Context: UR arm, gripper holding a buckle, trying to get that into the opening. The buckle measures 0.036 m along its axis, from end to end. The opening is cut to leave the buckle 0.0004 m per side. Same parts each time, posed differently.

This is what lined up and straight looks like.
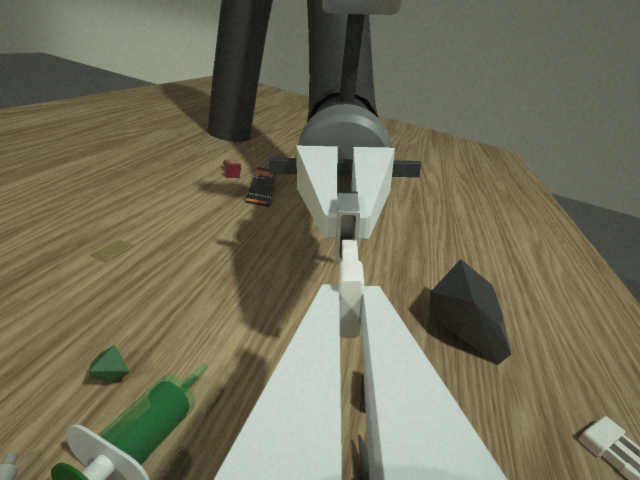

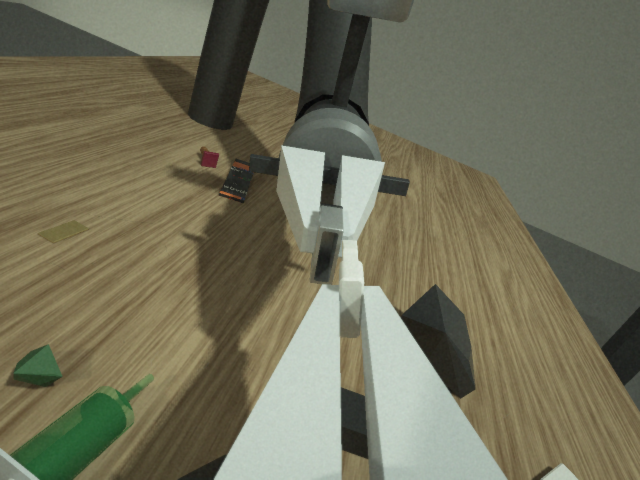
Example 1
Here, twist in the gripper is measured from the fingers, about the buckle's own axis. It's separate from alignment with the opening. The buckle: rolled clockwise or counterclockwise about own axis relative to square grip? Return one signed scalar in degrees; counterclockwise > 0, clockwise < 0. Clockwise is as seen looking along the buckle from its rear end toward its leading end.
0.0

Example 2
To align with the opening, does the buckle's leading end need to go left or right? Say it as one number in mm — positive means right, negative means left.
-11.0

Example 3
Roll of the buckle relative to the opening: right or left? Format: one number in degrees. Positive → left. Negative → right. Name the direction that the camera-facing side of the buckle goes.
8.2

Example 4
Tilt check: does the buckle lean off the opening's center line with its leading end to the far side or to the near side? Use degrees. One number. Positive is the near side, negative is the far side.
0.0
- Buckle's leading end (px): x=348, y=262
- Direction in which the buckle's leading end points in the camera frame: [0.04, -0.51, 0.86]

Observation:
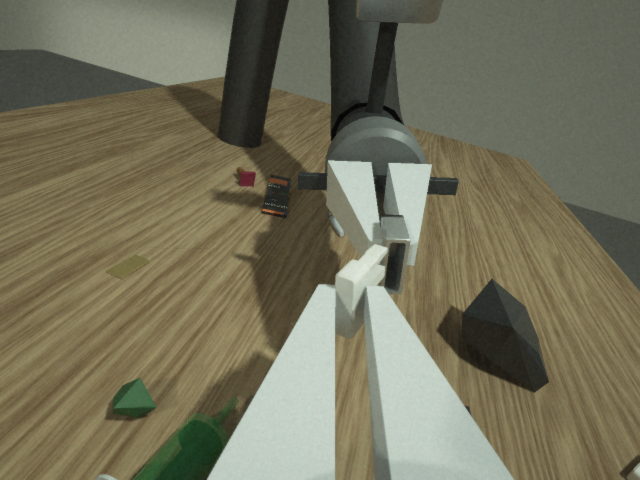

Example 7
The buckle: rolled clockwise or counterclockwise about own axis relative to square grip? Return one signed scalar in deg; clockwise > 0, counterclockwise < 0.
0.4

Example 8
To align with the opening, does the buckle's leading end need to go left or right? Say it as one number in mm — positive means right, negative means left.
7.7

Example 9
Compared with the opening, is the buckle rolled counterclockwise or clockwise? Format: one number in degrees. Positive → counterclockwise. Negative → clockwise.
0.8

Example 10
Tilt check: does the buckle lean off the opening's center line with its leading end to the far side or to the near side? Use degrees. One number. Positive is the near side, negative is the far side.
-9.0
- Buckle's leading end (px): x=378, y=268
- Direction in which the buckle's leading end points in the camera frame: [0.52, -0.41, 0.75]
